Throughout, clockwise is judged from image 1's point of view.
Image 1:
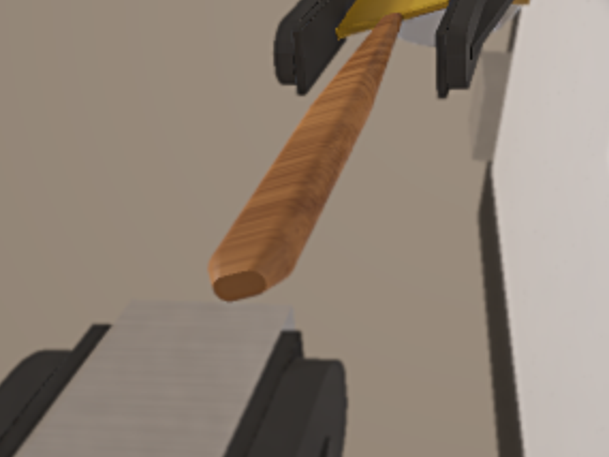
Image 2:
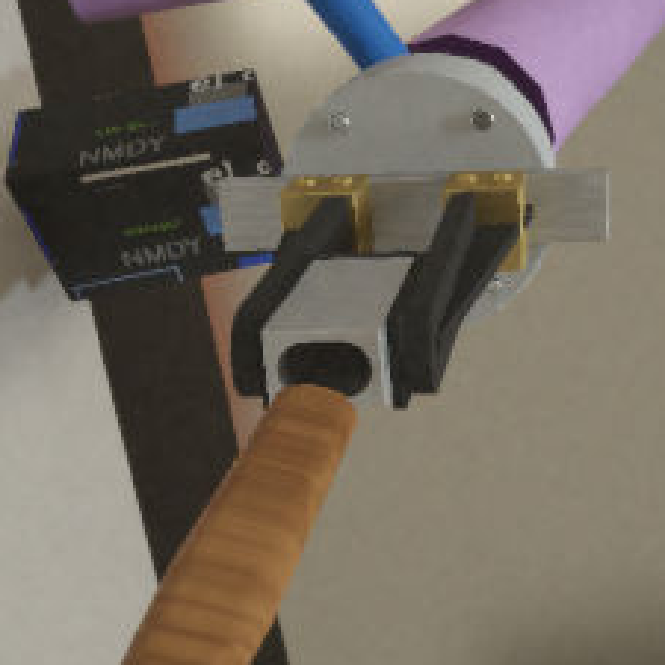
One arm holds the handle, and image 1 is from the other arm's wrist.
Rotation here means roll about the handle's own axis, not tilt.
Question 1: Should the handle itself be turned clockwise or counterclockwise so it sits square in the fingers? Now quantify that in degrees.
Clockwise, 18°

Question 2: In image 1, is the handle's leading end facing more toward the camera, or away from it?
Toward
